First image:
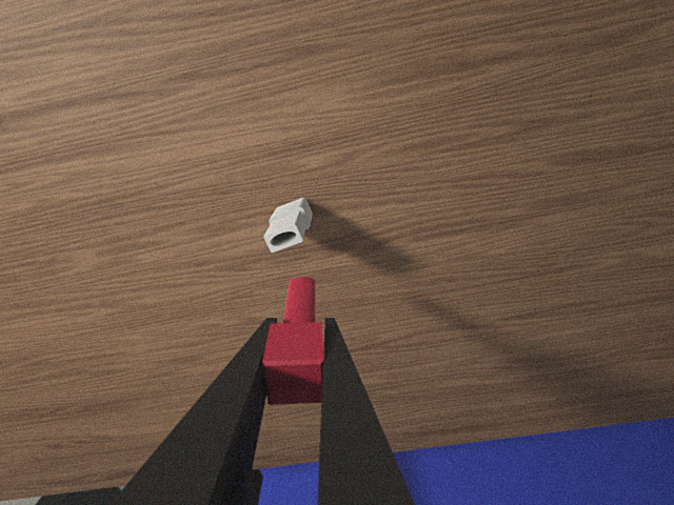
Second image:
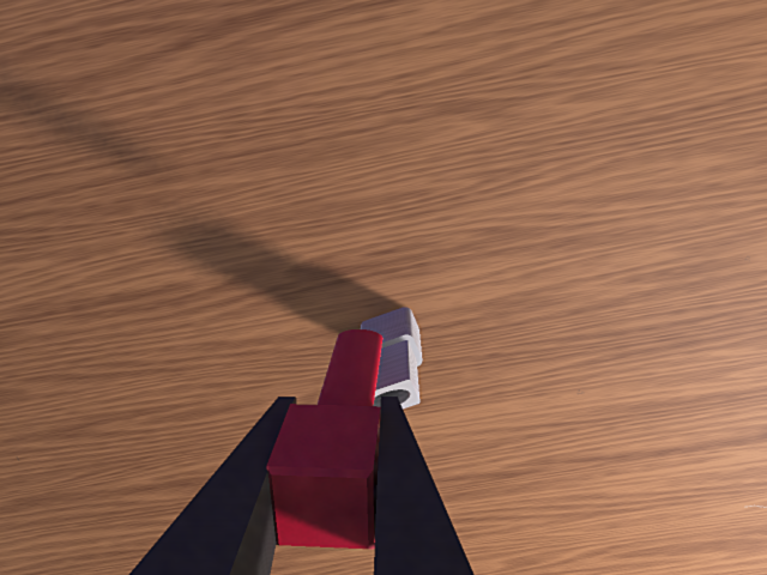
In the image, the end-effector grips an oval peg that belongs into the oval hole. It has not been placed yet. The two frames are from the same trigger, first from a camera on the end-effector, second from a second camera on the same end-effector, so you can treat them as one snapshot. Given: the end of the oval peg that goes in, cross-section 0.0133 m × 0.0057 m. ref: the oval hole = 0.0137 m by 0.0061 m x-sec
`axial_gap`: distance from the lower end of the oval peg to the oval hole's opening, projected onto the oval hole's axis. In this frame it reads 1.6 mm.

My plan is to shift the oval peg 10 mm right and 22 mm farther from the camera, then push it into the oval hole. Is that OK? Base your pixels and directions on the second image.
Not yet. Tilt the oval peg's tail end 2.9° right, pivoting on its leading end. Twist it 21.4° counterclockwise, as seen from its tail end. Then make that move, and push it straight in.
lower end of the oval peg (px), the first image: (302, 281)
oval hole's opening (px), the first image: (283, 238)
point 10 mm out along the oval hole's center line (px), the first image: (280, 246)
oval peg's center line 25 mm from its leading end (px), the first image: (300, 309)
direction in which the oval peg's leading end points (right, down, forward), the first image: [-0.05, -0.41, 0.91]
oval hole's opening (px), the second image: (389, 399)
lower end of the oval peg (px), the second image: (360, 337)
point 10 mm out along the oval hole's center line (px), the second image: (389, 419)
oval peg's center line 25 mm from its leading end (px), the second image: (349, 385)
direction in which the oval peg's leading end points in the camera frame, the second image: [0.05, -0.39, 0.92]
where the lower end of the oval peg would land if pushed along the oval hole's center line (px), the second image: (360, 335)
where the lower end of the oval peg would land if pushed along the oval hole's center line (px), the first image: (302, 280)
